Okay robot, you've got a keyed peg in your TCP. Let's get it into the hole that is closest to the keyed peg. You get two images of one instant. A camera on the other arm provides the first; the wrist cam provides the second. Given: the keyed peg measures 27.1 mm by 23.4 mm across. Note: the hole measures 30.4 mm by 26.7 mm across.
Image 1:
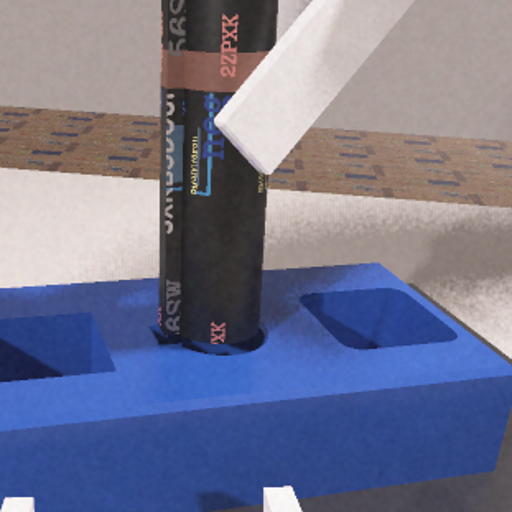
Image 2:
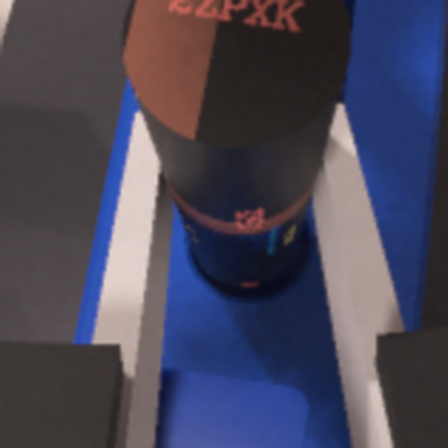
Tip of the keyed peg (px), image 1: [216, 325]
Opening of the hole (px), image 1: [216, 329]
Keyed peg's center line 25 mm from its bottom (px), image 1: [219, 238]
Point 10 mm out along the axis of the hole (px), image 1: [219, 297]
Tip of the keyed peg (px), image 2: [244, 234]
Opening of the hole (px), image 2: [249, 239]
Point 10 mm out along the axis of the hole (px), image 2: [246, 232]
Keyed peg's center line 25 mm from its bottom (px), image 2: [243, 211]
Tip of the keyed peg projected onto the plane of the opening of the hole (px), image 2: [245, 235]
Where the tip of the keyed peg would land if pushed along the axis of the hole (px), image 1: [215, 332]
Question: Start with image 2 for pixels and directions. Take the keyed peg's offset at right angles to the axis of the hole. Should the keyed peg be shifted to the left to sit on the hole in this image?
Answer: No
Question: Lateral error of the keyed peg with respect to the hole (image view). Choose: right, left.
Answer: Left
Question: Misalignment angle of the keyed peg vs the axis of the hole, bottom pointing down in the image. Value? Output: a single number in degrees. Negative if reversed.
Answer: 1
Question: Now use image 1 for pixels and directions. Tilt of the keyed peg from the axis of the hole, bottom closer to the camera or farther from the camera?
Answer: Closer
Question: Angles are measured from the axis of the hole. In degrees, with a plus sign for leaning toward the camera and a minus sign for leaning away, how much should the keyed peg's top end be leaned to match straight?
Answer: +2°
